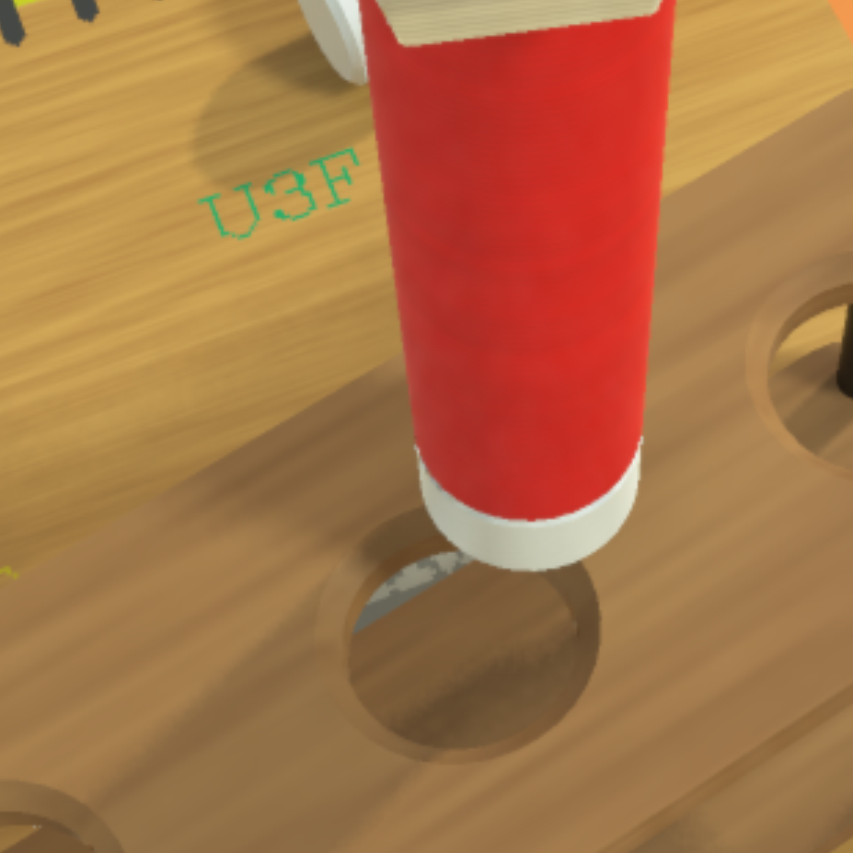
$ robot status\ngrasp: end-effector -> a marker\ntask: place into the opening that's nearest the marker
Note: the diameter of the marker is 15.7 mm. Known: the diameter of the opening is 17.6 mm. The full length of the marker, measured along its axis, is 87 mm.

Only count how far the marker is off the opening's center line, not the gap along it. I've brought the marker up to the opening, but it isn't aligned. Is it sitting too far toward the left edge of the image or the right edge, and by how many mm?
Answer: The right edge, 7 mm
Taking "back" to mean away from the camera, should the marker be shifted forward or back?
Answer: forward
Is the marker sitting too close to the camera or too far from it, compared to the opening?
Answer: Too far
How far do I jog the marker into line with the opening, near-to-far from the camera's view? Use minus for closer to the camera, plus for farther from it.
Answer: -8 mm
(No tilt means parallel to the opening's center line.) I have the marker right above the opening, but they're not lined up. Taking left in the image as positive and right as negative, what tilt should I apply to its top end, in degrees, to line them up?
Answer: 3°
